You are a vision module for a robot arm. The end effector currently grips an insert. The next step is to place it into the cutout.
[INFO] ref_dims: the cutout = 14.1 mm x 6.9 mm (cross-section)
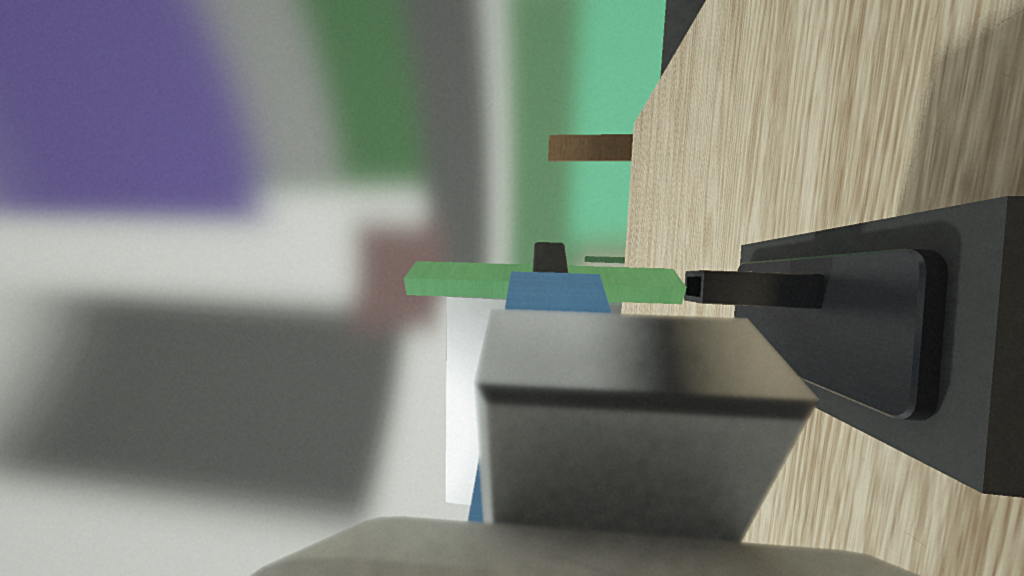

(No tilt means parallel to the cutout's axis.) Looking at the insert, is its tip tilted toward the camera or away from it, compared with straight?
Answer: away

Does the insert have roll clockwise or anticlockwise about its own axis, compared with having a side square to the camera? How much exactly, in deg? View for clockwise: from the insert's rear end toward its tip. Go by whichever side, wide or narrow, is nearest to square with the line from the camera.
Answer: Clockwise, 28°

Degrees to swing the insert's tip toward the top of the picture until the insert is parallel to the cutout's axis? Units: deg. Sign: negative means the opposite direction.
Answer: -1

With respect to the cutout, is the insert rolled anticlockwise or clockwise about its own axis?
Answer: Clockwise

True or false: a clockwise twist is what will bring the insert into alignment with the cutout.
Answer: False

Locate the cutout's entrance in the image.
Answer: (693, 286)

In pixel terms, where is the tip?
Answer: (677, 285)

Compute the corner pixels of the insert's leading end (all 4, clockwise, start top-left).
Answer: (673, 268), (686, 287), (682, 304), (669, 284)

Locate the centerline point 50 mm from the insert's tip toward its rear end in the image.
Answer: (531, 281)

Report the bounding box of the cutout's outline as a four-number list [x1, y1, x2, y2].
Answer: [685, 276, 701, 297]

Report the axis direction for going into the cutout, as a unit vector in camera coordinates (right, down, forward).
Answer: [0.99, 0.04, -0.14]

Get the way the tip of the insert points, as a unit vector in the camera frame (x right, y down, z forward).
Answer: [1.00, 0.03, -0.07]

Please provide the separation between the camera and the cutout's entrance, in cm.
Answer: 13.9 cm

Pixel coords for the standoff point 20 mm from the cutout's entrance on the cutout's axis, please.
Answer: (632, 283)

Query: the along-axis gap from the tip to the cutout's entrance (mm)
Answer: 5 mm

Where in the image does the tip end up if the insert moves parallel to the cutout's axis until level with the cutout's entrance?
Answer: (693, 286)
